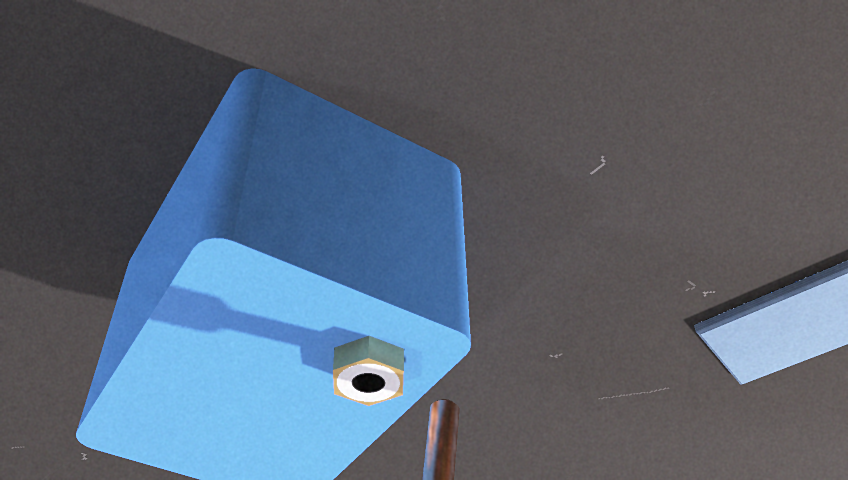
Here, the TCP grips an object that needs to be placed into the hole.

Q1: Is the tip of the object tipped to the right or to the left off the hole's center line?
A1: right

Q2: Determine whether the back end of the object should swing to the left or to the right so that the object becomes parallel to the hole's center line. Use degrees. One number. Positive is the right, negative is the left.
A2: 6

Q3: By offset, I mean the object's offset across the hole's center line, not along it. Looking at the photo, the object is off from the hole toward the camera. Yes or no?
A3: No

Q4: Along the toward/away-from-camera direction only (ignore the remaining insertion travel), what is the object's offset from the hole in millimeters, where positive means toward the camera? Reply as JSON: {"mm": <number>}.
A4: {"mm": -2.6}

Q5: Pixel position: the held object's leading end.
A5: [445, 405]

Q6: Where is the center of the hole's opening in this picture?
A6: [368, 382]

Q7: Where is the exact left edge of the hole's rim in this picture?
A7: [351, 382]

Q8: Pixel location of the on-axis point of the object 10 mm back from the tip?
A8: [439, 469]

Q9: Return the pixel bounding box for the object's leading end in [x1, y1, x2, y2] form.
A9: [435, 399, 455, 411]

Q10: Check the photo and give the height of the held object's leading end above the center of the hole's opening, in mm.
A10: 1.8 mm

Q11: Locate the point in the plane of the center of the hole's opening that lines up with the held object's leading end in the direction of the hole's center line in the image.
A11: [444, 394]
